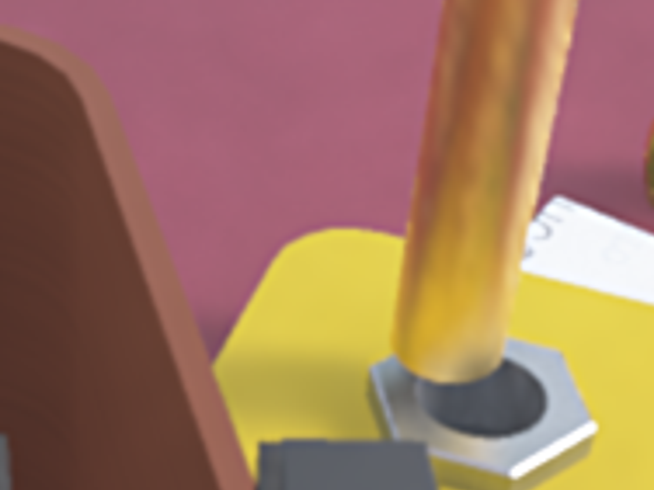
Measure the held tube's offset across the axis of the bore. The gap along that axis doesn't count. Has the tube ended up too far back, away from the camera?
Yes
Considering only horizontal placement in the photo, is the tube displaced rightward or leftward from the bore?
It's displaced leftward.
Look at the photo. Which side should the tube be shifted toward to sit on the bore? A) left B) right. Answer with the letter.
B
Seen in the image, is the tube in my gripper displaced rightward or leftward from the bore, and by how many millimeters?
Leftward, 4.9 mm
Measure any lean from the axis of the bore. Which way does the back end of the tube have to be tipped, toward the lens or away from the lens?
Away from the lens
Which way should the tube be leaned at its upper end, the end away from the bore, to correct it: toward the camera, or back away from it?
Back away from it
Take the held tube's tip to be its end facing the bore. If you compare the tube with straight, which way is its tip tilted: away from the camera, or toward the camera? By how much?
Away from the camera, 3 degrees
